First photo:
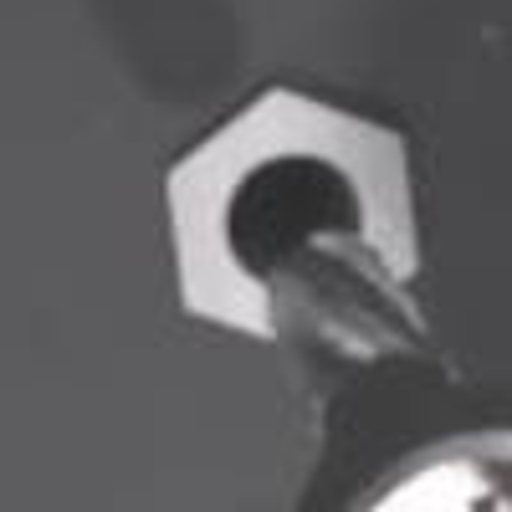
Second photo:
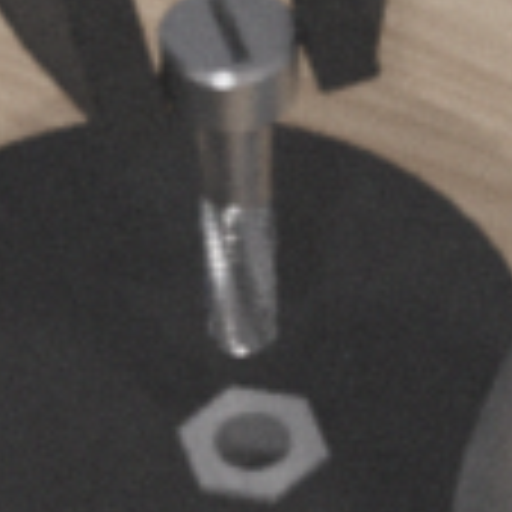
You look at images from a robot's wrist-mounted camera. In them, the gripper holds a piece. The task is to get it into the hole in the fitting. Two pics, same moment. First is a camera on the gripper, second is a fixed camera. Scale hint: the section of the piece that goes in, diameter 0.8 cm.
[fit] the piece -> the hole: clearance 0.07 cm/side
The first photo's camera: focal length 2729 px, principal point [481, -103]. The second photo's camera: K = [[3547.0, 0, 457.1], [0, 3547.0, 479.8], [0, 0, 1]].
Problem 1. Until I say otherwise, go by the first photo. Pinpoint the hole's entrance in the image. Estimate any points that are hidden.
[294, 222]

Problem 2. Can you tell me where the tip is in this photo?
[328, 294]

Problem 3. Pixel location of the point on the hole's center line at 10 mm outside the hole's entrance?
[315, 255]

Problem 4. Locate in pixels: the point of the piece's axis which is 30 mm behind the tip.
[415, 465]

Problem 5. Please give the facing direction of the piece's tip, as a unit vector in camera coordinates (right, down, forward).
[-0.20, -0.14, 0.97]

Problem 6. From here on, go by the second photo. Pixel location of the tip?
[242, 329]

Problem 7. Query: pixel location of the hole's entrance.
[253, 441]

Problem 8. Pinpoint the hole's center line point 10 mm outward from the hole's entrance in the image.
[250, 384]

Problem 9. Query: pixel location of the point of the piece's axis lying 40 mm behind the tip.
[231, 83]

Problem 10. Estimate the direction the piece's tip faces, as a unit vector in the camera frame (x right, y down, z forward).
[-0.02, 0.62, 0.78]

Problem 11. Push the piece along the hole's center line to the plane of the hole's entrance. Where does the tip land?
[248, 442]

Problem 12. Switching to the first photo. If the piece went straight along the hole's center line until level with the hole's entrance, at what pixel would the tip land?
[285, 223]

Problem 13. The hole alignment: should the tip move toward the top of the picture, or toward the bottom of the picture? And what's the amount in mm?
Up, 0.1 mm

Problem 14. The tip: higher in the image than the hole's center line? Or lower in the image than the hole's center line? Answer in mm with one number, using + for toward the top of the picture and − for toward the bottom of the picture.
-0.1

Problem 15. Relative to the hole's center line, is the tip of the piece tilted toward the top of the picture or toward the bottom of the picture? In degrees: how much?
Up, 2°
